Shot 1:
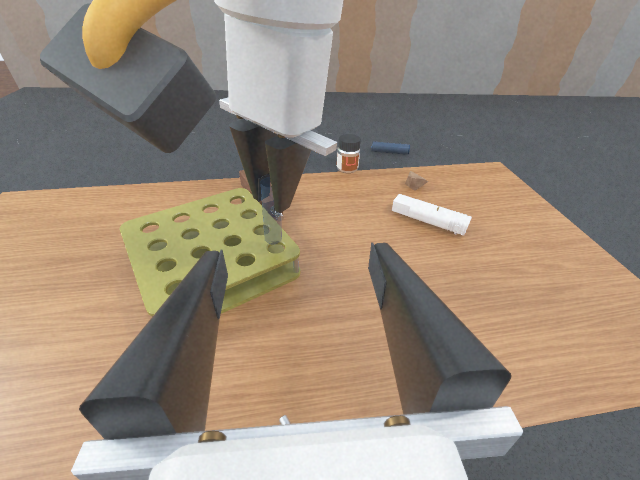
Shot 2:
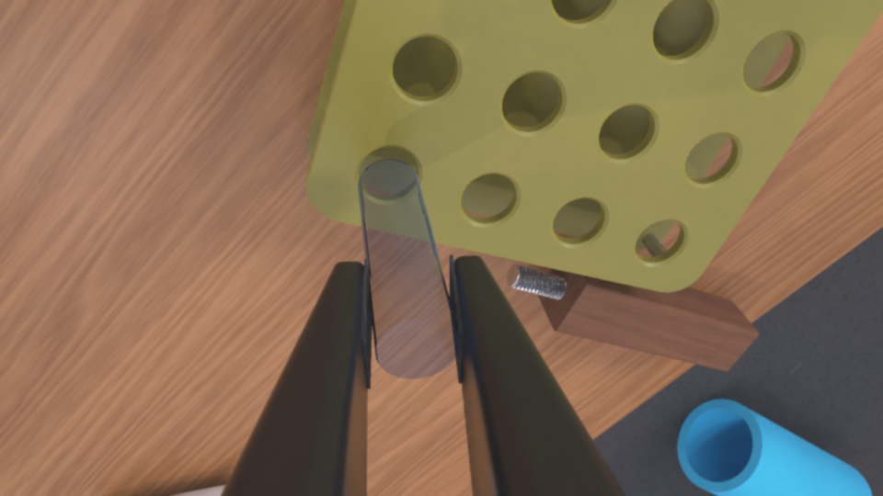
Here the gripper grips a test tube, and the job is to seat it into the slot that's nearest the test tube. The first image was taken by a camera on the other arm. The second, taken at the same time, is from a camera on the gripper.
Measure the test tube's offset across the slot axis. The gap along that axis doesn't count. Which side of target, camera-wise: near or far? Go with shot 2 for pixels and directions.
Near.
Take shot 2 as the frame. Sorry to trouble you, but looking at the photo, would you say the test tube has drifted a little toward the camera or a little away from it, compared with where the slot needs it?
toward
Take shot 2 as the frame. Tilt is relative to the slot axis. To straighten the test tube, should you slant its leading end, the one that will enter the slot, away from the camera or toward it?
away
